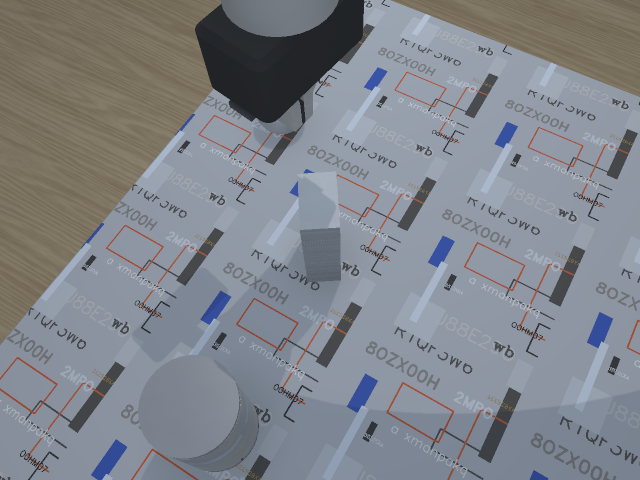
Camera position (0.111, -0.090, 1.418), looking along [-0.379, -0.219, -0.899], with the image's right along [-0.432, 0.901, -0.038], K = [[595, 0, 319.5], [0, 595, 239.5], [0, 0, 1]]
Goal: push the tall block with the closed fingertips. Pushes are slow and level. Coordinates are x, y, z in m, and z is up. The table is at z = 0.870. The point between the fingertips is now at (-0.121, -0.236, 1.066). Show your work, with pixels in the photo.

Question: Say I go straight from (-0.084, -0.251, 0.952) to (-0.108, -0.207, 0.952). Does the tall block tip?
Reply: Center of mass: (320, 230)
Path: (271, 221) to (327, 218)
The push is 0.082 m up, and the edge of the base is 0.017 m past the center of mass.
Tipping takes table friction over about 0.2, and most tables have more.
Answer: Yes
